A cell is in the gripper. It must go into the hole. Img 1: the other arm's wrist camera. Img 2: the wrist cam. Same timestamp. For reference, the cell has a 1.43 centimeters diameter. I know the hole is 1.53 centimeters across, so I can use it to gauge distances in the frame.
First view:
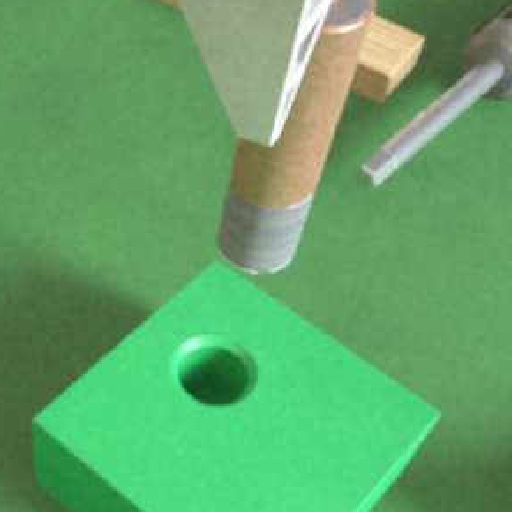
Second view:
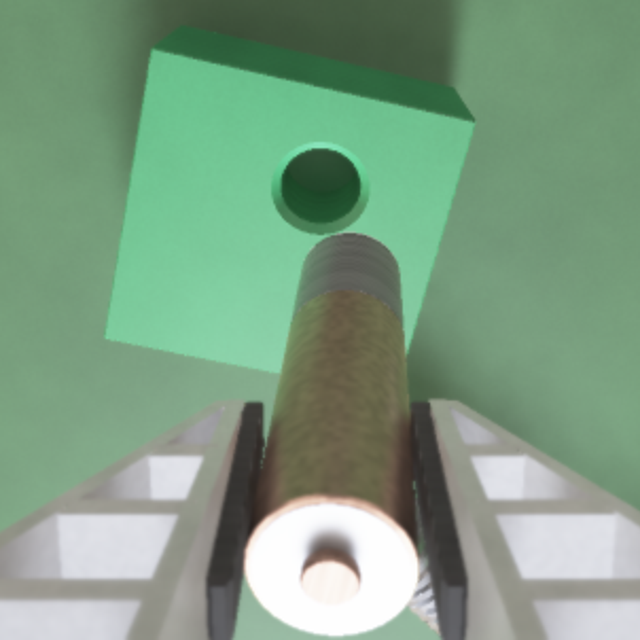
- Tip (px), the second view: x=350, y=276
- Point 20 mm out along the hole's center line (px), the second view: x=317, y=233
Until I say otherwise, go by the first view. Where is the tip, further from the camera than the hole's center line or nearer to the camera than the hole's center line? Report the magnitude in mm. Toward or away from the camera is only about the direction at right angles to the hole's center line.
Further, 5 mm
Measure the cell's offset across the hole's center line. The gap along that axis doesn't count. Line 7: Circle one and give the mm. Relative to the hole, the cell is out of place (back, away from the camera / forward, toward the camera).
Back, away from the camera, 5 mm
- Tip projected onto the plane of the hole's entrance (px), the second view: x=347, y=190
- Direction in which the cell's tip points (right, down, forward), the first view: [-0.01, 0.48, 0.88]
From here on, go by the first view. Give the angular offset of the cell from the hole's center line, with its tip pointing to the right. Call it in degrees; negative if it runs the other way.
0
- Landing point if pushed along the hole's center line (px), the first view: x=225, y=354
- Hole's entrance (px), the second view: x=320, y=189
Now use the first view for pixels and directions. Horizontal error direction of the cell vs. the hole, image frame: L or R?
R
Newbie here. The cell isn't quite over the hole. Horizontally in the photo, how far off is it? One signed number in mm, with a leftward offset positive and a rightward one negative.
-1 mm
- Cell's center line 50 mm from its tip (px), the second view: x=331, y=570
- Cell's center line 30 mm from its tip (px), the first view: x=290, y=112
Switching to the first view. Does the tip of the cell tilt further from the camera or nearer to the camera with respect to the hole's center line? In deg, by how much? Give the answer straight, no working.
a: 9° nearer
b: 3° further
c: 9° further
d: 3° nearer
b
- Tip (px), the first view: x=255, y=242
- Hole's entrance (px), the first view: x=214, y=370
